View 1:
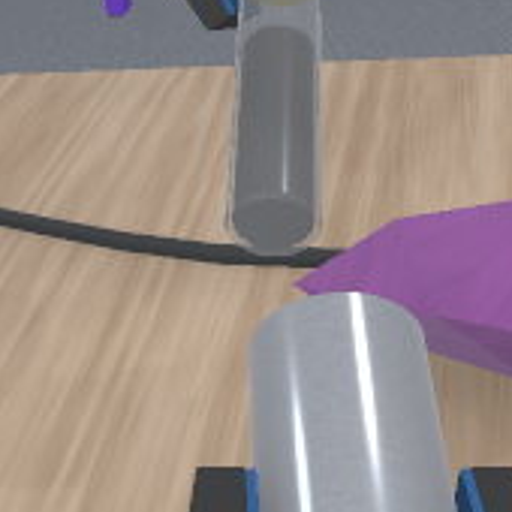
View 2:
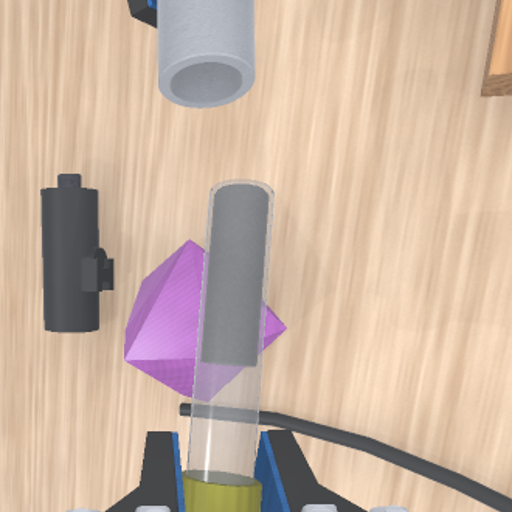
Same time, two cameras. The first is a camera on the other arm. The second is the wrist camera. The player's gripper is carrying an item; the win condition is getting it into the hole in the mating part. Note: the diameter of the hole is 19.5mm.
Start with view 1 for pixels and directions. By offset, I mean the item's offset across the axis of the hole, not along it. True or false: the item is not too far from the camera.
False
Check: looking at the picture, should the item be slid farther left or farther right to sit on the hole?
Farther right
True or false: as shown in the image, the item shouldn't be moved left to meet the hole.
True
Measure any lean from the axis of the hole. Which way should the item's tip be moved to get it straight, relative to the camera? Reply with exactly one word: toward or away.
toward
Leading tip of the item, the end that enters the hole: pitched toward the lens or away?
Away
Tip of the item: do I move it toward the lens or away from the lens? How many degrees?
Toward the lens, 3°
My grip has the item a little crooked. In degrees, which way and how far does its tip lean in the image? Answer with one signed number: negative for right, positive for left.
4°
